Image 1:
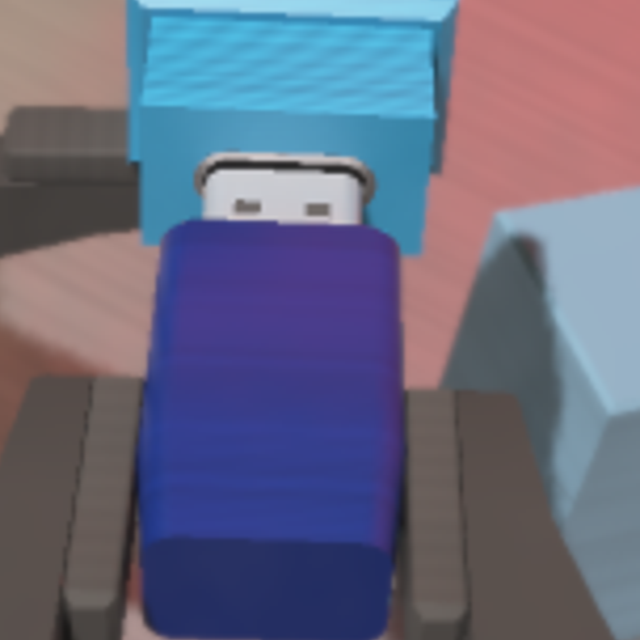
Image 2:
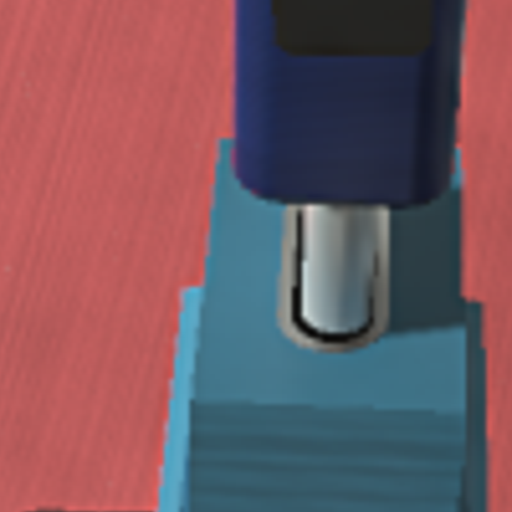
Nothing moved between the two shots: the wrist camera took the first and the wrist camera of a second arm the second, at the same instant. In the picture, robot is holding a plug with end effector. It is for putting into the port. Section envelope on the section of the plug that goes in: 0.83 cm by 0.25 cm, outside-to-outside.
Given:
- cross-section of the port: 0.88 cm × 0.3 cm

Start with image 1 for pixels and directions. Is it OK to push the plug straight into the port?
Yes. It's lined up and straight, so guide it straight in.
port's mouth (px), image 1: (285, 182)
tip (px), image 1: (283, 186)
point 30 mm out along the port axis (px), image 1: (265, 636)
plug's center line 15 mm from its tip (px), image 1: (275, 387)
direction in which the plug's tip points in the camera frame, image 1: [0.00, -0.59, 0.80]
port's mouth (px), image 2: (334, 266)
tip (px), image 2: (338, 264)
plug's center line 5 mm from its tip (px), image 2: (343, 155)
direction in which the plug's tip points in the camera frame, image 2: [-0.04, 0.80, 0.59]
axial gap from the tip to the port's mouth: 0.2 mm
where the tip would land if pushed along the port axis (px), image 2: (338, 267)
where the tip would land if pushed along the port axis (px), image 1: (283, 184)
